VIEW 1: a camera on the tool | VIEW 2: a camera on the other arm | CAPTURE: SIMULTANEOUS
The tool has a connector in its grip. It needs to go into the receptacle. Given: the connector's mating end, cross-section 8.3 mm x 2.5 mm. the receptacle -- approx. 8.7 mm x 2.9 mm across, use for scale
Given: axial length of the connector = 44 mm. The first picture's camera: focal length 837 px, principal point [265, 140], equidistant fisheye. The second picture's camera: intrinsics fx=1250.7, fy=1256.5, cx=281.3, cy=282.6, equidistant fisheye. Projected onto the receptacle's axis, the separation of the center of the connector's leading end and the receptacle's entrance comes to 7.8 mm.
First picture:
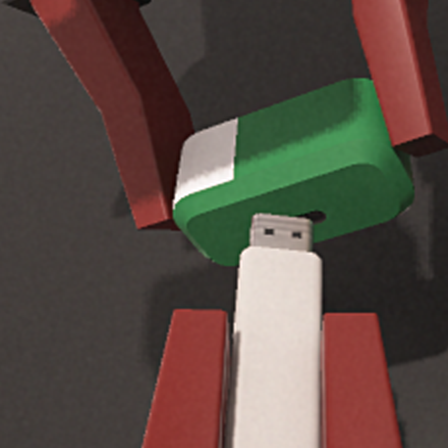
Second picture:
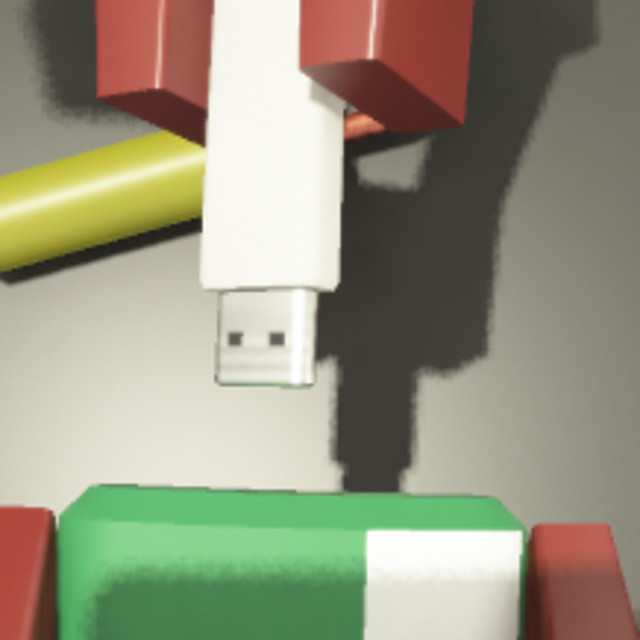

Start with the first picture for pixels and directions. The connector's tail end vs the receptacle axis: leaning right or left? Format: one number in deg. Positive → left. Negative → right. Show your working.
Tip at [282, 221]
30 mm back along its center line: [273, 417]
If it were straight, that would be at [276, 418]
The difference has a component of 3.7 px left
At about 9.0 px/mm, that's 3.7 / 9.0 = 0.4 mm
Its tail end leans asin(0.4 / 30) = 1° that way, so its tip points right
=> +1
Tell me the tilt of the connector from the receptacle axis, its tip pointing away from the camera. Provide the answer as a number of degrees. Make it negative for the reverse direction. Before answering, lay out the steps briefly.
If it were straight, the connector would be seen about 48° from end-on
It's seen about 48° from end-on
Its tail end leans 48 - 48 = 0°
=> 0
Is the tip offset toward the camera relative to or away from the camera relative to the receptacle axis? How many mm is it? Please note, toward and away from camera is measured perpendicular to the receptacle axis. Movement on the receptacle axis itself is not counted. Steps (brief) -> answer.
The first picture: tip at [282, 221], receptacle at [298, 222]
The second picture: tip at [263, 386], receptacle at [287, 491]
Let g be the gap along the axis, d the offset away from the first picture's camera, and s the offset to the right in the first picture
s ≈ -2.3 mm
In the first picture it looks -0.2 mm out along the axis: 0.74 g + 0.67 d + 0.01 s = -0.2
In the second picture it looks 7.6 mm out along the axis: 1.0 g + 0.02 d + 0.01 s = 7.6
Solving: g = 7.8 mm, d = -8.9 mm
=> toward, 8.9 mm
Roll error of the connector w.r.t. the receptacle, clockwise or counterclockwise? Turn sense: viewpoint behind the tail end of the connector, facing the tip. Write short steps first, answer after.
Across its tip, its midline runs from [252, 217] to [312, 224]
Matched to the receptacle, that would run from [255, 229] to [310, 212]
So it's rolled about 33° clockwise
=> clockwise
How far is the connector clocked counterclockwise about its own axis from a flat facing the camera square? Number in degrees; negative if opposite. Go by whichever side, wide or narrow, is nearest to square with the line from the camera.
-6
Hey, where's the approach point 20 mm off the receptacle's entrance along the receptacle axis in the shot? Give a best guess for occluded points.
[297, 333]
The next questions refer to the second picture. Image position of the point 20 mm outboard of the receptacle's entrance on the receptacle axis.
[295, 242]
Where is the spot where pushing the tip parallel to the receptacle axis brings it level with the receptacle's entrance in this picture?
[260, 494]
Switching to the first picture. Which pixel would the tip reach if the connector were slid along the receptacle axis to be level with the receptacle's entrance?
[283, 179]
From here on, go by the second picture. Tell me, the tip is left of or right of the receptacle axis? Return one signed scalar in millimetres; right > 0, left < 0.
-2.1
